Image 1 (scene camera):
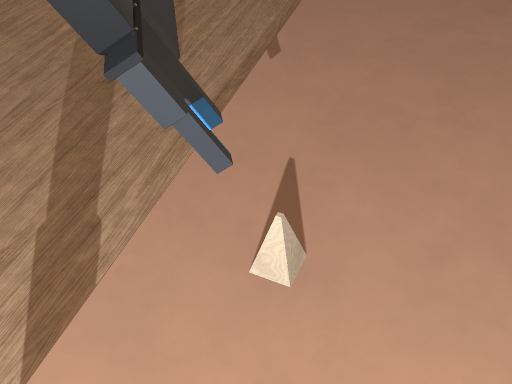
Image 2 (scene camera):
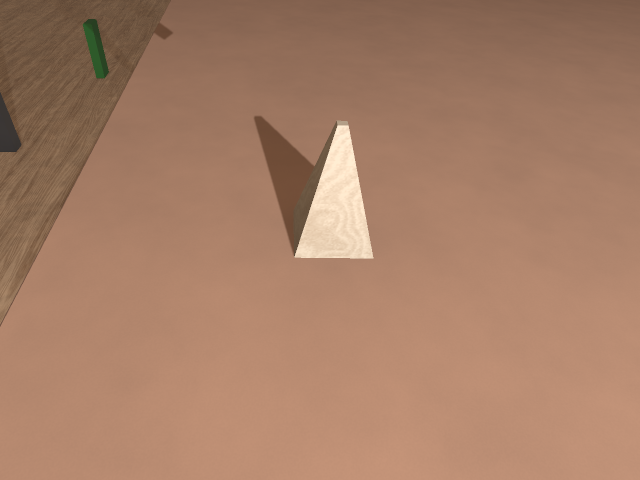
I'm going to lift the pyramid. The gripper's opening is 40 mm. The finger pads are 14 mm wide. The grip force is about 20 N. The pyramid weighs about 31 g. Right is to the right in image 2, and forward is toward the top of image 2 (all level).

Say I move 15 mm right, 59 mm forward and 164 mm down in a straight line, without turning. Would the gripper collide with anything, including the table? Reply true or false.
true
